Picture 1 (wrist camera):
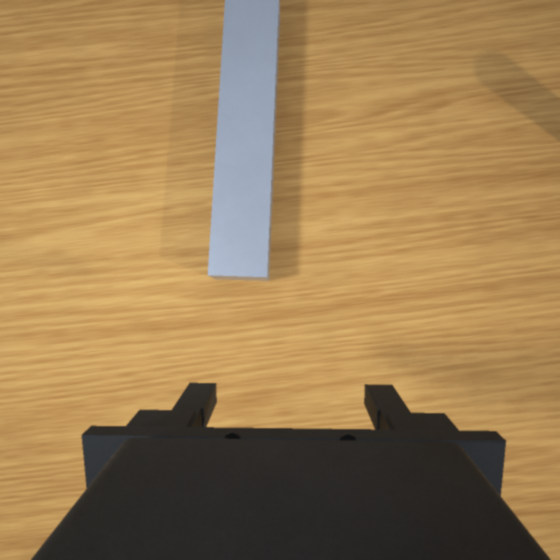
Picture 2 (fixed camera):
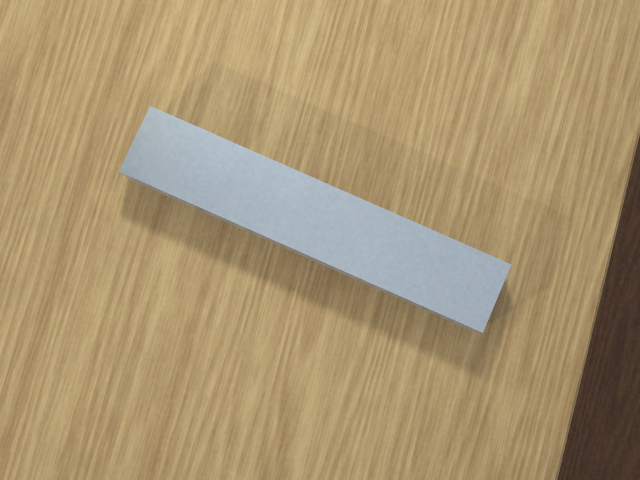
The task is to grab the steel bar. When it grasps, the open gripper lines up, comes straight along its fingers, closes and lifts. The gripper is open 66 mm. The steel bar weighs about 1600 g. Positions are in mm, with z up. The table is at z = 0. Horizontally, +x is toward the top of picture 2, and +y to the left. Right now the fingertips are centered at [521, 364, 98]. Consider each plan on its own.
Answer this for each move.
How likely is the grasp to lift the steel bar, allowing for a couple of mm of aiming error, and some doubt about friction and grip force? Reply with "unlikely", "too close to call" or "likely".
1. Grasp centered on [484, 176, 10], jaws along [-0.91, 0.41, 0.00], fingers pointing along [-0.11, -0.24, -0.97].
too close to call
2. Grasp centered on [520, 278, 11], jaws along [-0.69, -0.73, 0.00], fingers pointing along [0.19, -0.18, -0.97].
unlikely
